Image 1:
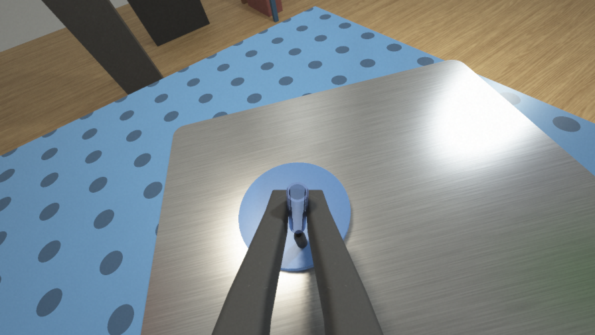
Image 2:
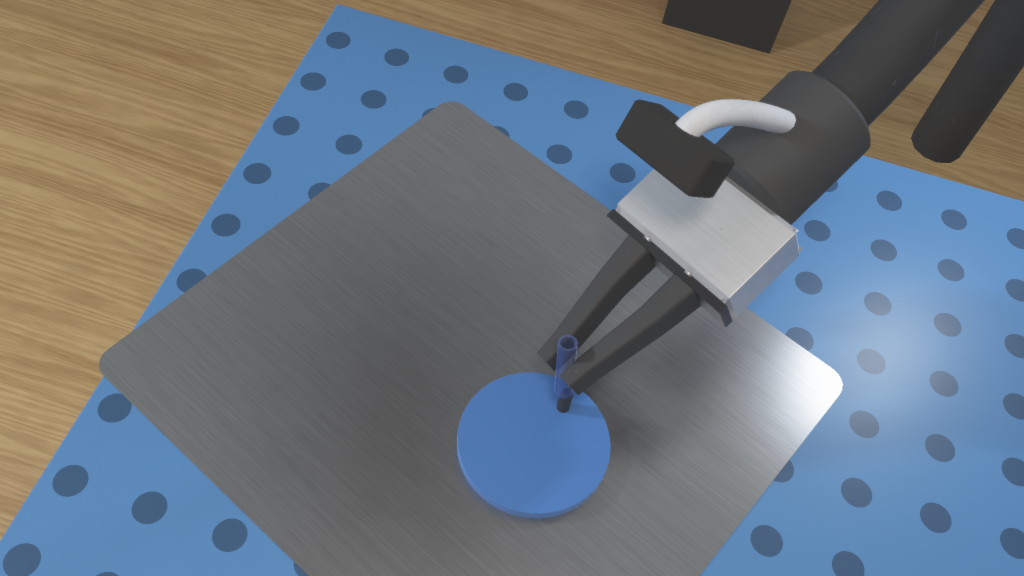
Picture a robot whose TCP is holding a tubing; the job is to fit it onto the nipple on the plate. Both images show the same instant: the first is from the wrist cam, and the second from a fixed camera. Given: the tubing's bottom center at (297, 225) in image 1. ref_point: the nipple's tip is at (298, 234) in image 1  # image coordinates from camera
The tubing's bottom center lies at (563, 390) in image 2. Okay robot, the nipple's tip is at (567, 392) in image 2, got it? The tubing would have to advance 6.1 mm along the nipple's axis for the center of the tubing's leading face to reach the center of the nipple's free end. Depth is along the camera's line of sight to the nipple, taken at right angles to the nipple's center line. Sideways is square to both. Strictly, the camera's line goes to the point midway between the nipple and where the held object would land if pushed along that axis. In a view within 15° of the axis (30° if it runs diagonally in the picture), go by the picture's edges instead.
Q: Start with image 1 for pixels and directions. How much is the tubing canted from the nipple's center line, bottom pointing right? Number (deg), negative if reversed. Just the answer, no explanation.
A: -7
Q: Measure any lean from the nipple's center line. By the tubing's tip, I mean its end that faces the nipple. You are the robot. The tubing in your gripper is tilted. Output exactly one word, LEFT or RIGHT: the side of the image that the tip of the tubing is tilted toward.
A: LEFT
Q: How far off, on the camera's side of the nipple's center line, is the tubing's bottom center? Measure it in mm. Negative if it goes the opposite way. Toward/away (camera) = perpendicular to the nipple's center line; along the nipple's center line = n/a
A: -4.0
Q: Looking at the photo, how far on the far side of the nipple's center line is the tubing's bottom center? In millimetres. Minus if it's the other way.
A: 4.0
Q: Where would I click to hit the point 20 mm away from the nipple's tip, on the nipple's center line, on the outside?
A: (294, 224)
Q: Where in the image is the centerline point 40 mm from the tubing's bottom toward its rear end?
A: (297, 199)
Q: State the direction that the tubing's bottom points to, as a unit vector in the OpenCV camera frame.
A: [0.00, 0.56, 0.83]
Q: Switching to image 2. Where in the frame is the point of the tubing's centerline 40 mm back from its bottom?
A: (567, 351)
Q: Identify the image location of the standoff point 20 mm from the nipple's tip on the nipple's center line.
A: (572, 376)
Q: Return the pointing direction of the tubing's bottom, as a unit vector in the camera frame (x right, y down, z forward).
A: [-0.01, 0.64, 0.77]
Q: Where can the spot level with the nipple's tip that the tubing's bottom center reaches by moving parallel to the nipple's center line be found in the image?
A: (562, 395)
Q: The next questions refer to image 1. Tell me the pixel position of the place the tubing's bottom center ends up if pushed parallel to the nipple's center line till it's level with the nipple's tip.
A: (298, 228)
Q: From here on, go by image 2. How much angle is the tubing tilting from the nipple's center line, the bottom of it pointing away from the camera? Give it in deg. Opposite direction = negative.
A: -5
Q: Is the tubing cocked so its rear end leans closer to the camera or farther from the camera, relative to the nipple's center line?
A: Farther
